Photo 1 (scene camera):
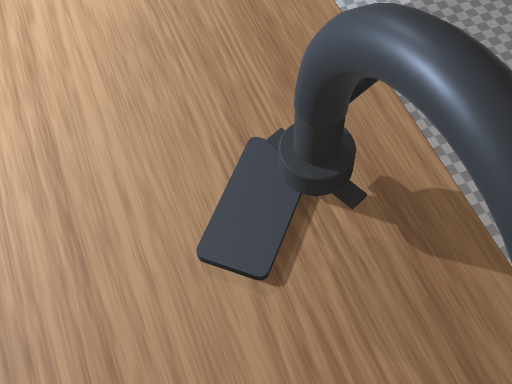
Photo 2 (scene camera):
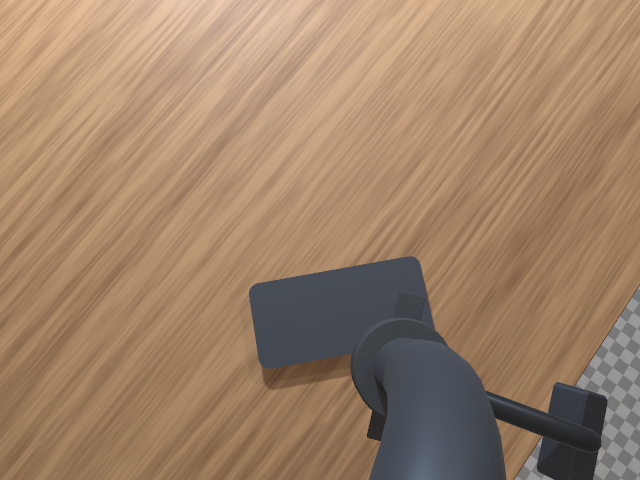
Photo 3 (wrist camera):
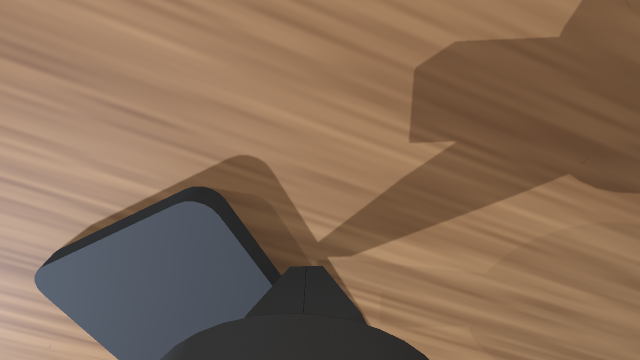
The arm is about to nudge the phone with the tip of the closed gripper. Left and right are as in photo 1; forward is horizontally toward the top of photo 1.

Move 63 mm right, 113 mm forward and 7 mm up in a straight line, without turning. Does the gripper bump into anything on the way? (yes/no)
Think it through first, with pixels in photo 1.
Path of the gripper's tip: [313, 193] to [363, 106]
Height above the table: 5 mm to 12 mm
Nothing is in the way.
Answer: no
